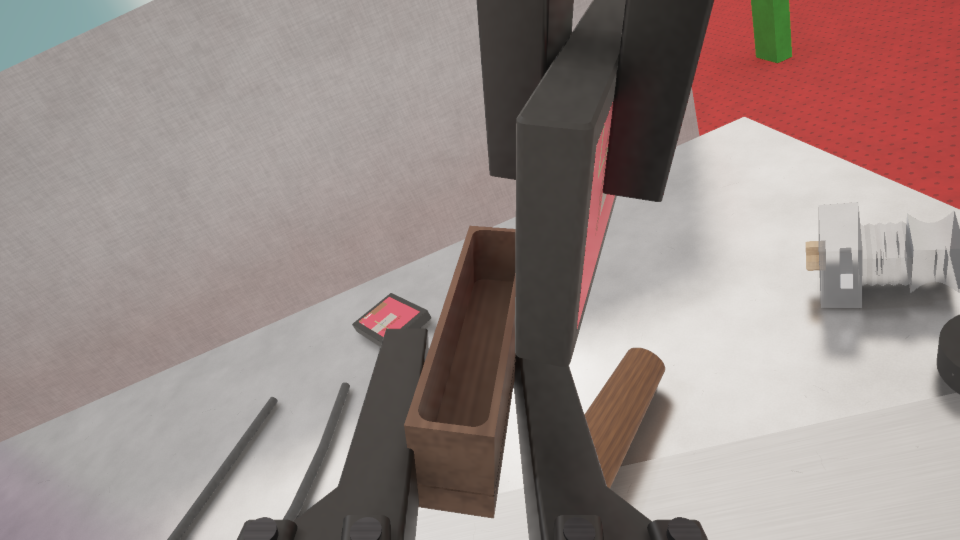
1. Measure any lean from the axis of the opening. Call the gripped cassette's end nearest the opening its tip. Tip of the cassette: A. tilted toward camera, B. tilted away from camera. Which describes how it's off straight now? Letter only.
B
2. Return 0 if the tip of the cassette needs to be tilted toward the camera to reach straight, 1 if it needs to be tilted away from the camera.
0
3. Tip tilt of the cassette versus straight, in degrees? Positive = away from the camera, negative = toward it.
+3°
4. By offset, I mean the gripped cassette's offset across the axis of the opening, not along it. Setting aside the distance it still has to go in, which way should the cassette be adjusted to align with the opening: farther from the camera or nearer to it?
Nearer
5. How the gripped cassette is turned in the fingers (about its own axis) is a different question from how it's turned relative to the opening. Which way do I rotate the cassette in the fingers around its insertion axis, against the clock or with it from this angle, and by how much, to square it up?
With the clock, 2°
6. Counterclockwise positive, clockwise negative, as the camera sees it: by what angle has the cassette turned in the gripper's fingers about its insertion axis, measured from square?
2°
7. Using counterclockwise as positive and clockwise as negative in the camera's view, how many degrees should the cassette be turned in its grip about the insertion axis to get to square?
-2°
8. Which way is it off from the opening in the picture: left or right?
Right
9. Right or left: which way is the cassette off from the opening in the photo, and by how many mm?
Right, 19 mm
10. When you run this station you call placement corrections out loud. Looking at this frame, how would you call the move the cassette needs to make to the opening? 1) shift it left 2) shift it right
1
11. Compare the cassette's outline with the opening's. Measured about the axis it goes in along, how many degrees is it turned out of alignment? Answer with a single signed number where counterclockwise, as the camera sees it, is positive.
-10 degrees
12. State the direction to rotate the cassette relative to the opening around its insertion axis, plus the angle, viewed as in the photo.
counterclockwise, 10°
